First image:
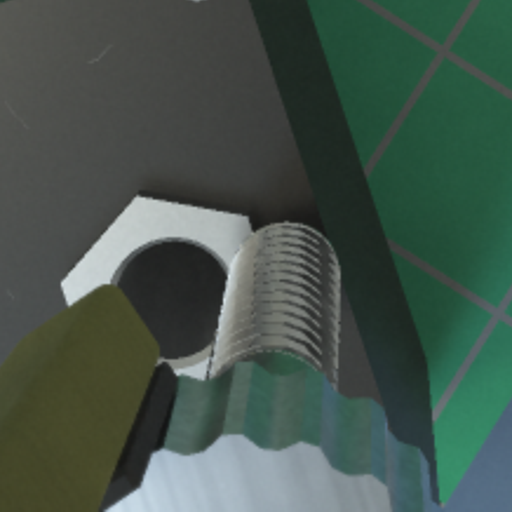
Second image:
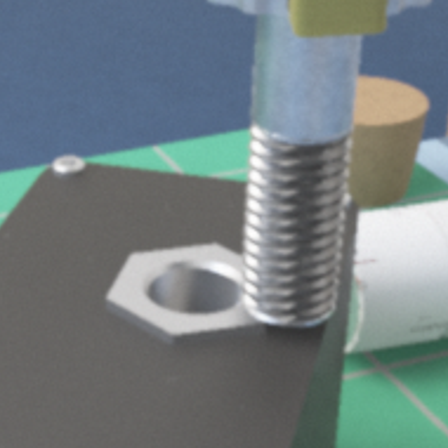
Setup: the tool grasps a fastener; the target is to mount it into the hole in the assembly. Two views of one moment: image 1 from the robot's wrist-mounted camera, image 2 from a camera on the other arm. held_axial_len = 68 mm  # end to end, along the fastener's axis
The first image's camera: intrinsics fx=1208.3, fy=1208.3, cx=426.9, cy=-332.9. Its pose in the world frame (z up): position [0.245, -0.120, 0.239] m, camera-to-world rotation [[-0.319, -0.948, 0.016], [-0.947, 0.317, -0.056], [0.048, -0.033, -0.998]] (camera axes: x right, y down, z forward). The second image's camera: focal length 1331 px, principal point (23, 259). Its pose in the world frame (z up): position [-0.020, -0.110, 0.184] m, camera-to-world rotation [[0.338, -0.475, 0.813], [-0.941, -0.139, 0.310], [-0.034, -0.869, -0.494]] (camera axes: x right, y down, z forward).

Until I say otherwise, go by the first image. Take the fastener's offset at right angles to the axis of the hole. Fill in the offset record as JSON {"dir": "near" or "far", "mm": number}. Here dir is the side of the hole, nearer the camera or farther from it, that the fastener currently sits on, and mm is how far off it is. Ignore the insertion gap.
{"dir": "near", "mm": 7}

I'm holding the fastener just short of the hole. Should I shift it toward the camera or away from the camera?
I should shift it away from the camera.

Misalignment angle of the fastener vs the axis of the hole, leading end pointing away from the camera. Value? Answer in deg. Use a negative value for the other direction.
-1

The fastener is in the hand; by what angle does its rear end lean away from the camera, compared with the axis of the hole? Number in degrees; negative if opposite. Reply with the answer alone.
+1
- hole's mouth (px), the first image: (172, 303)
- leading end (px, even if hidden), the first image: (285, 274)
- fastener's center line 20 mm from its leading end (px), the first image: (275, 352)
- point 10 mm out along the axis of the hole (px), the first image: (159, 340)
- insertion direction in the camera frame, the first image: [-0.05, 0.03, 1.00]
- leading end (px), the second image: (287, 303)
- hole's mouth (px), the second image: (195, 286)
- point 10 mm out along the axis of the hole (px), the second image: (197, 235)
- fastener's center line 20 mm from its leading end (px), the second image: (295, 198)
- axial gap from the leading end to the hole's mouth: 0 mm
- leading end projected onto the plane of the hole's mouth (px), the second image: (287, 305)
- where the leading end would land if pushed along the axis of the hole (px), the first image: (285, 273)

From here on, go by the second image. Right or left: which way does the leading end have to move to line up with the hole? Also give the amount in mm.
16 mm left

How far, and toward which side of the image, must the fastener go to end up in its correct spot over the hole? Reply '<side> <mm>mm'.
left 16mm
